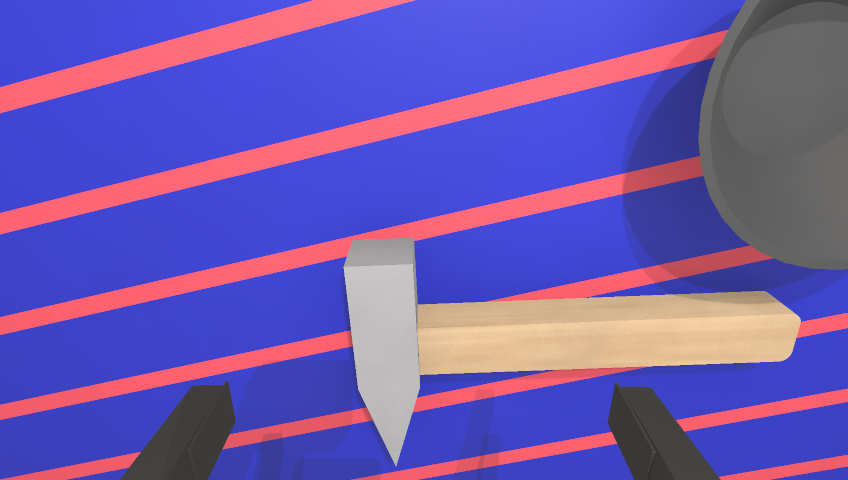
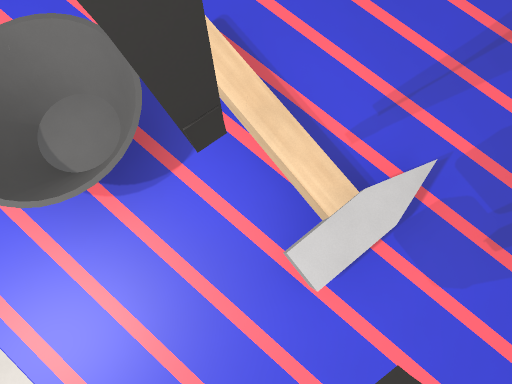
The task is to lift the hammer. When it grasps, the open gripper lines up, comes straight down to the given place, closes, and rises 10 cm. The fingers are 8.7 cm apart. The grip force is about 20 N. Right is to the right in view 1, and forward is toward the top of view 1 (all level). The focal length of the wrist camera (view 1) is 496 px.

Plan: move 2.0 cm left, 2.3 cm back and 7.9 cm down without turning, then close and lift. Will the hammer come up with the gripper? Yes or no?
No
